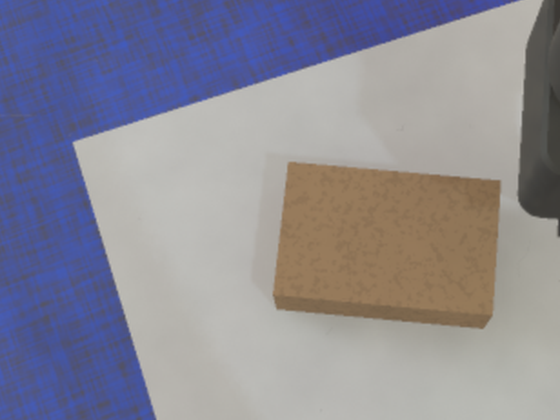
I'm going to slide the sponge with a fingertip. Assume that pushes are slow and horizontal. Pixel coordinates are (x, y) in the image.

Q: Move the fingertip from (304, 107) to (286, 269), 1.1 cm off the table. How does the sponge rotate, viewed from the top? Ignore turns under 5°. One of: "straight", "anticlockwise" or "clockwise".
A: anticlockwise

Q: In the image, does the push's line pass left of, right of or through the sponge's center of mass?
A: Left of it

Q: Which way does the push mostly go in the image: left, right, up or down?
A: down
